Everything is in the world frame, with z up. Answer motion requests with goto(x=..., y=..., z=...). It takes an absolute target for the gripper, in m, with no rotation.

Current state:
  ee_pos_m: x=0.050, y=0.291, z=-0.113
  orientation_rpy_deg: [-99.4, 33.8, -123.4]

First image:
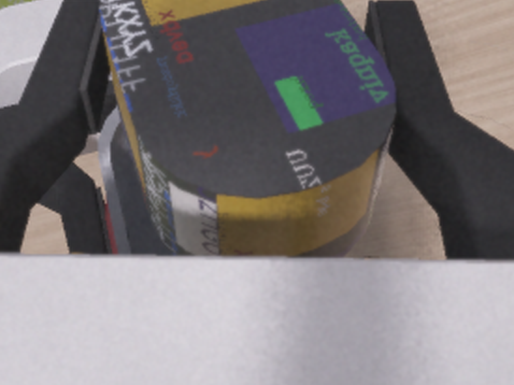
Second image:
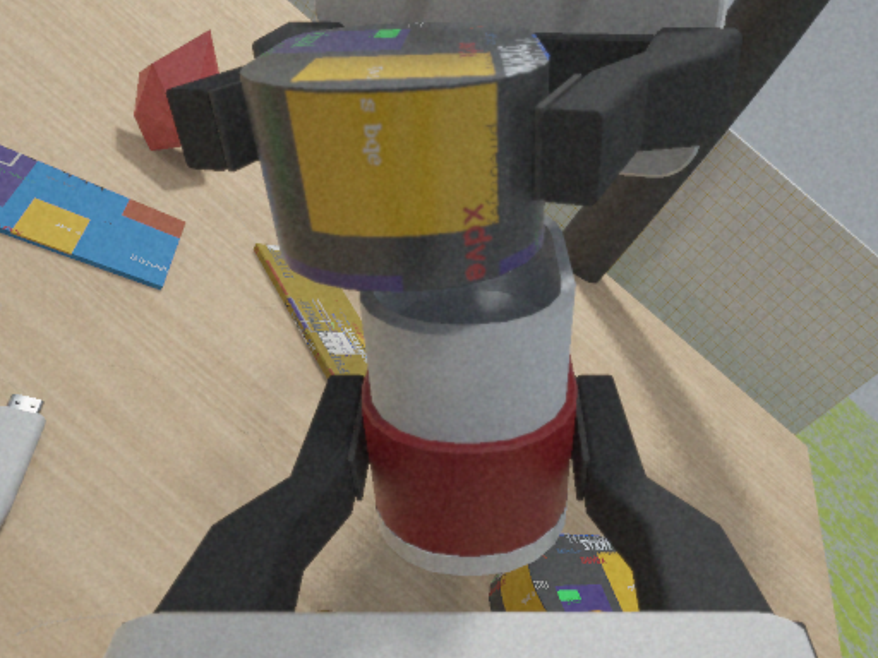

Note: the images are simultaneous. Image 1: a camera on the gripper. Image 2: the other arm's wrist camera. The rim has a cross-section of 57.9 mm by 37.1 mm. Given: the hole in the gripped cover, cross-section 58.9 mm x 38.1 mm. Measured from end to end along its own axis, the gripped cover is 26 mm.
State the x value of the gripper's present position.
0.050 m
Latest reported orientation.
[-99.4, 33.8, -123.4]
